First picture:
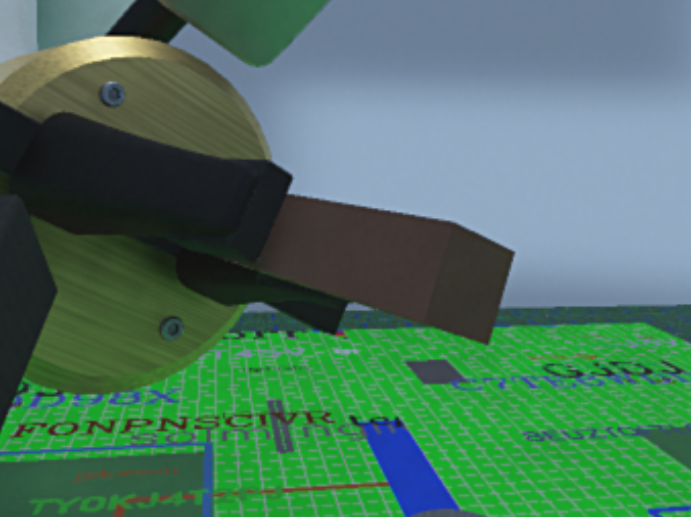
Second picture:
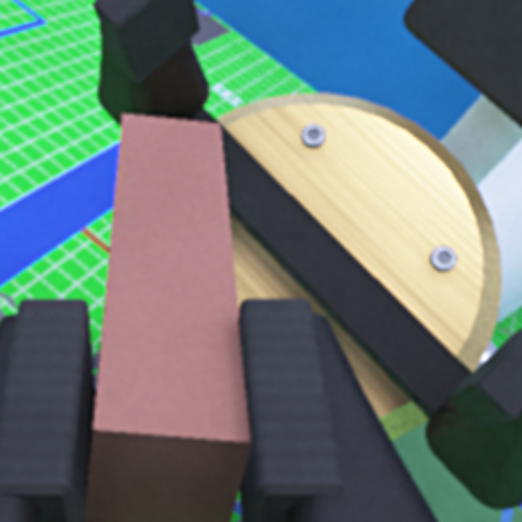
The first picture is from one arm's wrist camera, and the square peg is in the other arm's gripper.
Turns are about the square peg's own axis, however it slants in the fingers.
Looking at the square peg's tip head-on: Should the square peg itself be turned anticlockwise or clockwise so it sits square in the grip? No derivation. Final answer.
Clockwise
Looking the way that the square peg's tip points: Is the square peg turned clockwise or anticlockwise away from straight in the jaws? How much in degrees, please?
Clockwise, 7°
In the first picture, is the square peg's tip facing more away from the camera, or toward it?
Toward
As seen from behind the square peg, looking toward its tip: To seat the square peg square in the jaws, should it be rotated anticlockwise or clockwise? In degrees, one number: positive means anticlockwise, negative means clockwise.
+7
